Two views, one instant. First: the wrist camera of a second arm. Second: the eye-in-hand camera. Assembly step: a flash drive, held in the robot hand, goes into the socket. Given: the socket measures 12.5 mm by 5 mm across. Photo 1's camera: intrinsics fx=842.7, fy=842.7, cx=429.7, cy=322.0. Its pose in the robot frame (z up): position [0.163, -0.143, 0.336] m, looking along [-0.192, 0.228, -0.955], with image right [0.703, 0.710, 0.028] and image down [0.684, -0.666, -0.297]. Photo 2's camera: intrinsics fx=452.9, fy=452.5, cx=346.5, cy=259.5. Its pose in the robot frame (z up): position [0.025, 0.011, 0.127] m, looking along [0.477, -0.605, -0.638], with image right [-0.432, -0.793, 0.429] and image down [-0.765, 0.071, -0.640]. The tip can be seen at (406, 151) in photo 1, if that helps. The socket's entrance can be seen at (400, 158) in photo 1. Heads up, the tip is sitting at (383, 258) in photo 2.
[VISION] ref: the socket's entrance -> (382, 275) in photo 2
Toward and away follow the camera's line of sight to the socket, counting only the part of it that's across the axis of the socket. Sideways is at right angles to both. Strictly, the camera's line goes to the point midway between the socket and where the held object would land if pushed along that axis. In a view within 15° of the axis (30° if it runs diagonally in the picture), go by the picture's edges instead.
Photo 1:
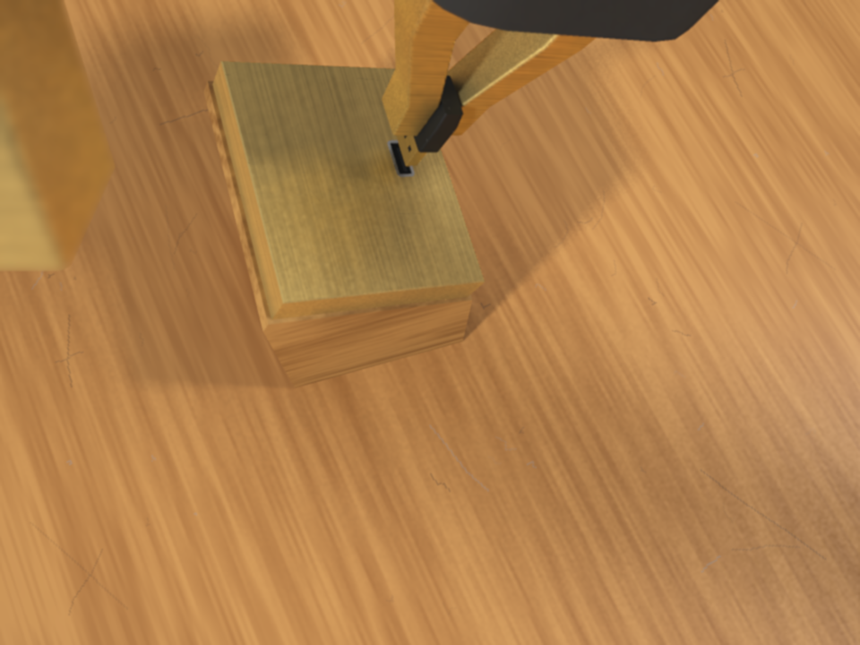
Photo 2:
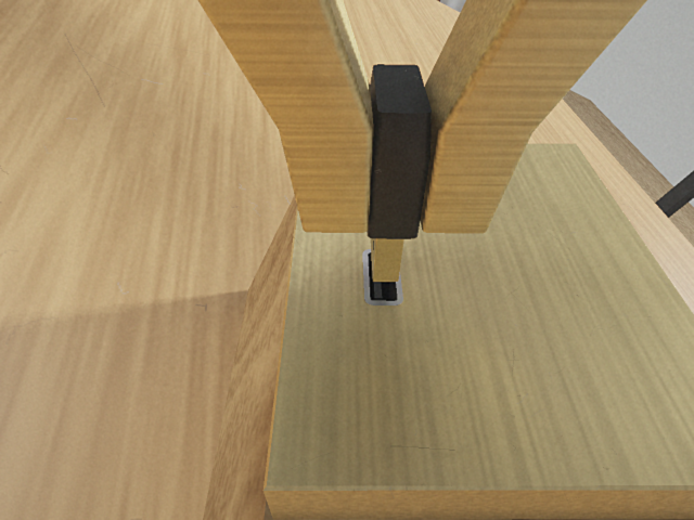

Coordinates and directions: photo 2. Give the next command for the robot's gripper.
It's lined up and straight, so push it straight in.
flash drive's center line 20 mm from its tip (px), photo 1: (431, 117)
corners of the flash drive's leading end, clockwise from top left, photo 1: (395, 136), (407, 136), (416, 166), (405, 166)
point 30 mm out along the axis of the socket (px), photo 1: (438, 107)
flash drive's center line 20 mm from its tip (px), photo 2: (392, 164)
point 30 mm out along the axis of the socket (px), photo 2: (395, 132)
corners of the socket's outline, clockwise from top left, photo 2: (367, 252), (392, 252), (397, 301), (370, 301)
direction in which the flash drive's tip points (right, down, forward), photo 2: [-0.01, 0.71, 0.71]
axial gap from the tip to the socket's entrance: 5 mm
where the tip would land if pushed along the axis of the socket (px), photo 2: (382, 275)
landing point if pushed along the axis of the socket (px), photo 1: (400, 158)
